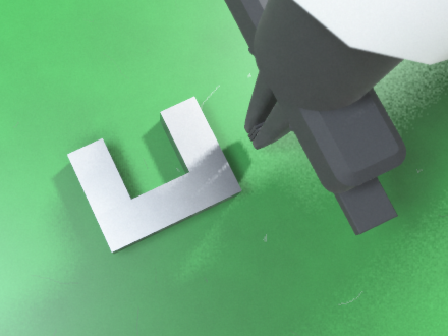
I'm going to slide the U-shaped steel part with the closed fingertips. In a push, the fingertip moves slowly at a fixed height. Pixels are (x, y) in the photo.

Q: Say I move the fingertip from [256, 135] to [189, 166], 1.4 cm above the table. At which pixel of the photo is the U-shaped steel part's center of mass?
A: [157, 182]

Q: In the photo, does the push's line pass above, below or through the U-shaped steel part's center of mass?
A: Through it

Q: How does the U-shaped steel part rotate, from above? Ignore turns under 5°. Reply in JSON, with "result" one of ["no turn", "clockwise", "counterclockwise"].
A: {"result": "no turn"}
